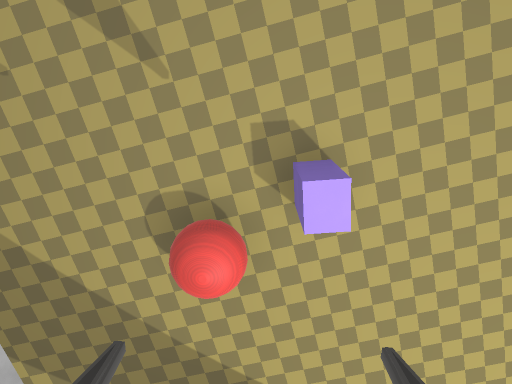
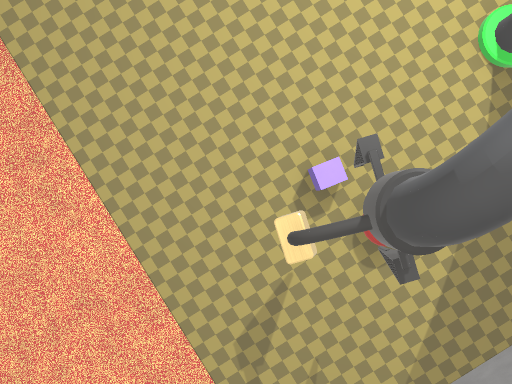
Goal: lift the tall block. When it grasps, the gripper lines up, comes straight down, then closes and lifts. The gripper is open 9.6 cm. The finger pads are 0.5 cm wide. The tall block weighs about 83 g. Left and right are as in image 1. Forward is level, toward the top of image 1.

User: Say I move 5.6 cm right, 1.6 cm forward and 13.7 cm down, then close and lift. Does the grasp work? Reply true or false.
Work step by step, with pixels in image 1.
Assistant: Open fingertips: [266, 195] and [392, 198]
Their height above the table: 5.1 cm
Way in: clear.
The fingers overlap it by 1.6 cm from their tips.
Width at the pads: 3.4 cm
Once gripped, the pads press on it head-on.
Weight: about 83 g
Center of mass: [318, 193], 0.3 cm horizontally from the middle of where it's gripped
The pads can hold that.
Answer: true
